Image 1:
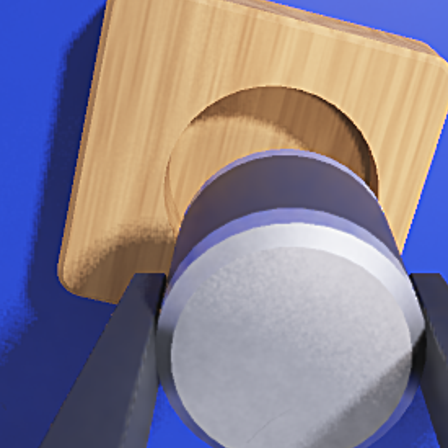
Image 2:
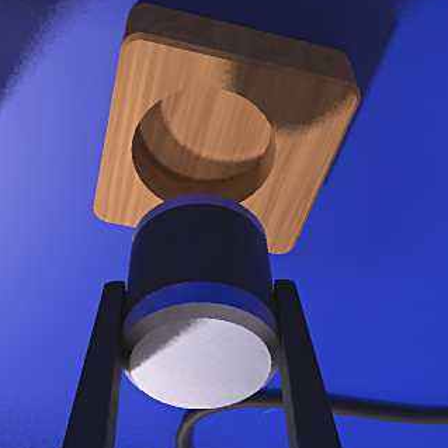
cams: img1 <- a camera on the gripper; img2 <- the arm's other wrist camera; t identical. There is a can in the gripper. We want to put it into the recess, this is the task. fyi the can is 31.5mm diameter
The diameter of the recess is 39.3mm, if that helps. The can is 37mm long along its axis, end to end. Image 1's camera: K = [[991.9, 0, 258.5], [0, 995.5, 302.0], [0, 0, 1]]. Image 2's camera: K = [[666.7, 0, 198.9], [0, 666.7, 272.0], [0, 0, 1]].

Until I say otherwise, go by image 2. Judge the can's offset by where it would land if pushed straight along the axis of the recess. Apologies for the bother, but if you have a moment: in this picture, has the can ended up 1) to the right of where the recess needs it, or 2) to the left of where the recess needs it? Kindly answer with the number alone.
2
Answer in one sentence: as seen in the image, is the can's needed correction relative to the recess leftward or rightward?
Its needed correction is rightward.
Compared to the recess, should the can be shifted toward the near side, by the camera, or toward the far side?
Toward the near side, 2.0 mm.
